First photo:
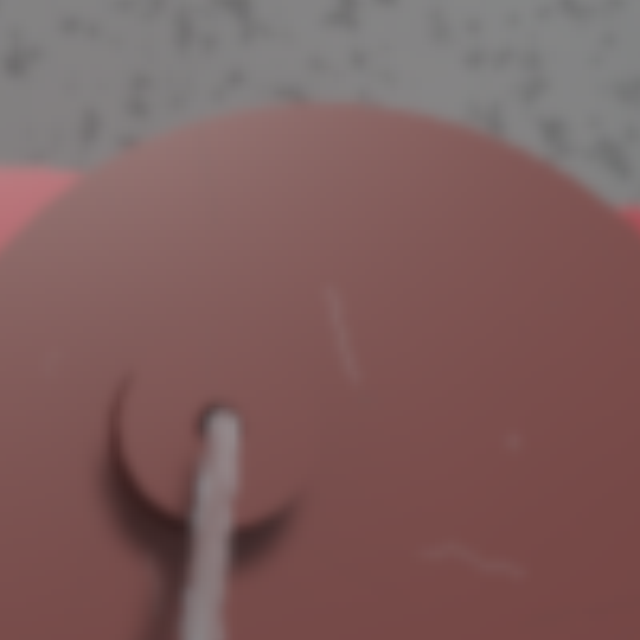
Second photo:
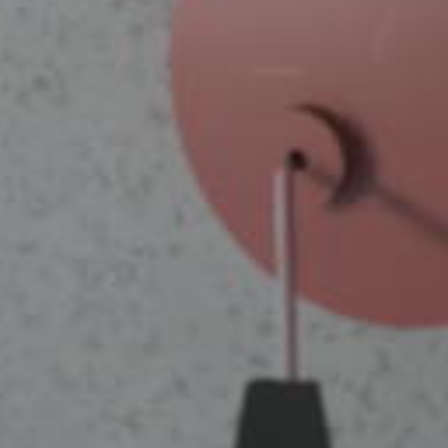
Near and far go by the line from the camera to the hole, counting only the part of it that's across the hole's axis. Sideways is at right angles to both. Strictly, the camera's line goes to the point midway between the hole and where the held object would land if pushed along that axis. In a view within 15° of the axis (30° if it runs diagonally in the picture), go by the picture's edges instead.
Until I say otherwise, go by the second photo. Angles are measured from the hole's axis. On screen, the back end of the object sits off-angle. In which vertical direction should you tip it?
Up
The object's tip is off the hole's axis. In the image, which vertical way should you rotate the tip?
Down
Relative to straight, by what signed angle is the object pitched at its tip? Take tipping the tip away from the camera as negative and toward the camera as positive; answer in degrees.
-18.7°
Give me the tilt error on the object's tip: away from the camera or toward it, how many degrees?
Away from the camera, 18.7°
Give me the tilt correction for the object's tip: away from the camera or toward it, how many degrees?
Toward the camera, 18.7°
